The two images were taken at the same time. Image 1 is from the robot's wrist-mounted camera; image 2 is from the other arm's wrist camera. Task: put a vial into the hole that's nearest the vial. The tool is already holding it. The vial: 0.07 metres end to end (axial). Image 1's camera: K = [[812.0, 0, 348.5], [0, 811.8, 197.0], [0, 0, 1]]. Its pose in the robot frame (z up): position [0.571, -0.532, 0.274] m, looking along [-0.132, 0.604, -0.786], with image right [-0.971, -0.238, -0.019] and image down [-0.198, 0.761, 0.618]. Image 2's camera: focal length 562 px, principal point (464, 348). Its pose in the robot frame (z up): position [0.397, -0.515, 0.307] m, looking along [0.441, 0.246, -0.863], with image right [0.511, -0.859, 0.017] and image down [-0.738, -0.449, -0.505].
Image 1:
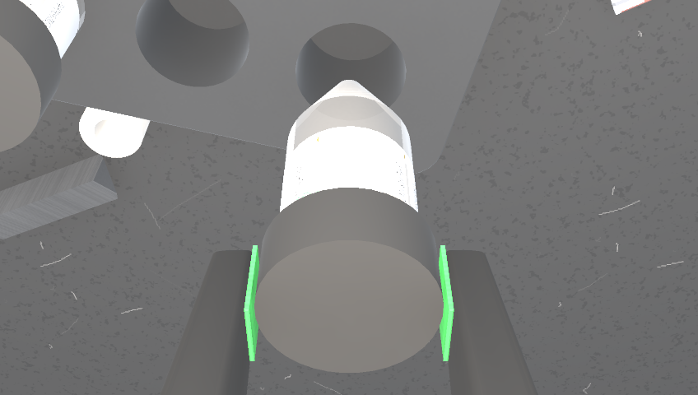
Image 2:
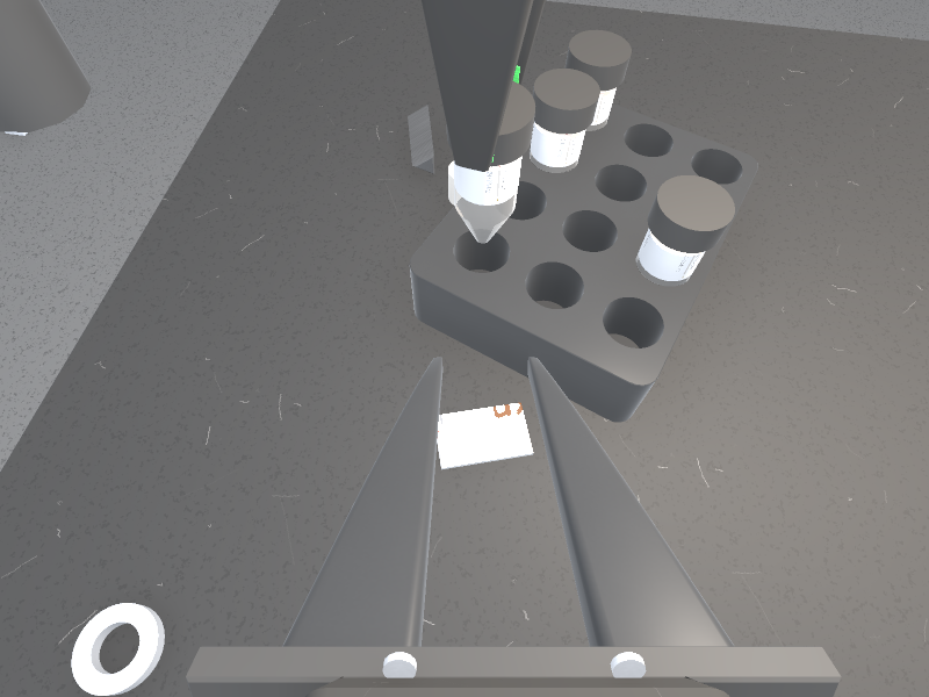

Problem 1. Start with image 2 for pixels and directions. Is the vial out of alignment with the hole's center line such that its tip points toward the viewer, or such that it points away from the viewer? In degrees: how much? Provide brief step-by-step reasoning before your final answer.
Tip at (482, 237)
30 mm back along its center line: (485, 189)
If it were straight, that would be at (486, 188)
The difference has a component of 1.0 px toward the viewer
At about 1.76 px/mm, that's 1.0 / 1.76 = 0.6 mm
Its rear end leans asin(0.6 / 30) = 1° that way, so its tip points away from the viewer
Answer: 1° away
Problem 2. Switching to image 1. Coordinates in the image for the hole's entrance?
(350, 73)
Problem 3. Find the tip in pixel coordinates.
(348, 91)
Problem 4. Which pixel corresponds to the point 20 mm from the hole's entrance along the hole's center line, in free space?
(349, 119)
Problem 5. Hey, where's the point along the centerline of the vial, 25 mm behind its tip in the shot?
(348, 153)
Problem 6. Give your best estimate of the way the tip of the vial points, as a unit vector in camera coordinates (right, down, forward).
[0.00, -0.62, 0.79]
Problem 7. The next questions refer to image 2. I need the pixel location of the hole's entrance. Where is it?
(481, 250)
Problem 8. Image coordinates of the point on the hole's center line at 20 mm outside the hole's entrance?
(483, 220)
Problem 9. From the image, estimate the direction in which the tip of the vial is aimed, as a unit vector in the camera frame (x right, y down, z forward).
[-0.01, 0.49, 0.87]
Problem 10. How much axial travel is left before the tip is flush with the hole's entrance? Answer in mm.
8.3 mm
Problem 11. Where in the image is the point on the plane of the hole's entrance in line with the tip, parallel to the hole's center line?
(481, 250)
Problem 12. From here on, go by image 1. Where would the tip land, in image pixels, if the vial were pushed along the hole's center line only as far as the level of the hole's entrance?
(349, 73)
